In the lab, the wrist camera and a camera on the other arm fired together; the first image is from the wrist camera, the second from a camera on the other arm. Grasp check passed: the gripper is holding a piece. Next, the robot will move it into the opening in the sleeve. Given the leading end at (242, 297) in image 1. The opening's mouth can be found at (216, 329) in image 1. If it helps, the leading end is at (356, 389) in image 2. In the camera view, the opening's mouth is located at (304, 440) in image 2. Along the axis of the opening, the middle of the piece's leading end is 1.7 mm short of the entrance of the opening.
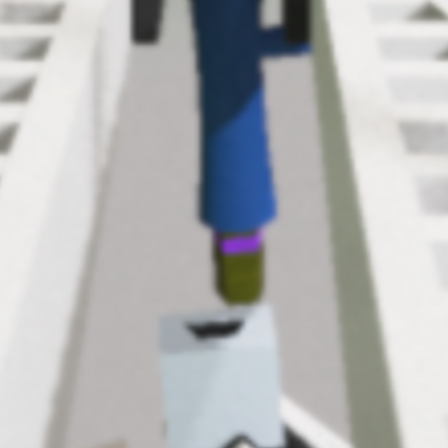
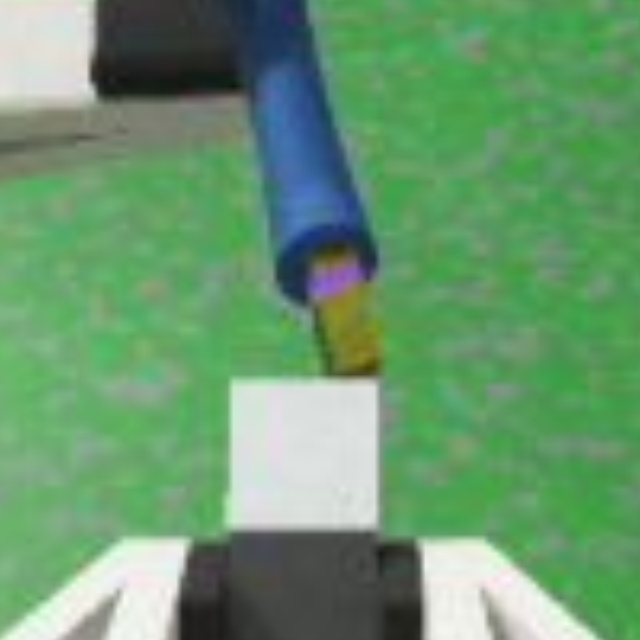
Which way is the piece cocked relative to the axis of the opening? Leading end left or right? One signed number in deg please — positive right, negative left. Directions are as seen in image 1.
-1

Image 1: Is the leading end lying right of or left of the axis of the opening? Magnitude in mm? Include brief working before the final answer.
Leading end at (242, 297), opening at (216, 329)
Gap along the axis ≈ 1.7 mm
Pushed straight in, it lands at (243, 313)
Its miss has a component of 28.1 px right
Scale that way ≈ 10.02 px/mm
Offset = 28.1 / 10.02 = 2.8 mm
=> right, 2.8 mm

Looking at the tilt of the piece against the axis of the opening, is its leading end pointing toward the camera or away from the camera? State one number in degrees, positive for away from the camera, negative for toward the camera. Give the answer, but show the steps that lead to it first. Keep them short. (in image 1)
If it were straight, the piece would be seen about 64° from end-on
It's seen about 54° from end-on
Its tail end leans 64 - 54 = 10° toward the camera, so its leading end points away from the camera
=> 10

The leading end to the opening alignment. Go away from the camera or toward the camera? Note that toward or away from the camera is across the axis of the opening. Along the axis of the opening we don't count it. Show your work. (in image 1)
Image 1: leading end at (242, 297), opening at (216, 329)
Image 2: leading end at (356, 389), opening at (304, 440)
Let g be the gap along the axis, d the offset away from image 1's camera, and s the offset to the right in image 1
s ≈ 2.8 mm
In image 1 it looks 2.9 mm out along the axis: 0.89 g + 0.45 d = 2.9
In image 2 it looks 3.1 mm across the axis (right is positive): 1.0 d - 0.03 s = 3.1
Solving: g = 1.6 mm, d = 3.2 mm
=> toward

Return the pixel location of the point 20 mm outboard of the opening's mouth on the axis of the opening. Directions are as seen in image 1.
(200, 141)

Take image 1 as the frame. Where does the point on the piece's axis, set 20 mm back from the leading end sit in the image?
(232, 126)

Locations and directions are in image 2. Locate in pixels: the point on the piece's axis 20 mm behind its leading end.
(299, 151)

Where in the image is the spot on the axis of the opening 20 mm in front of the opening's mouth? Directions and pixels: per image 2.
(305, 201)

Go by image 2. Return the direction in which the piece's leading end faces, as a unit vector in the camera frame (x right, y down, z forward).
[0.18, 0.79, -0.58]

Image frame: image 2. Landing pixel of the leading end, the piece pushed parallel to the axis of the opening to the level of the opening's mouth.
(356, 410)

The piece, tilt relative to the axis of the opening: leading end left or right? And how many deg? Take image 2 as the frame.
right, 10°

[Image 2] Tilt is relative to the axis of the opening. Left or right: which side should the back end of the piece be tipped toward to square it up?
Right

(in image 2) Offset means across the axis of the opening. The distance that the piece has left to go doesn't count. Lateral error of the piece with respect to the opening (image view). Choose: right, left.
Right

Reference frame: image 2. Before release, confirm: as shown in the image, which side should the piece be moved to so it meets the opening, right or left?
Left
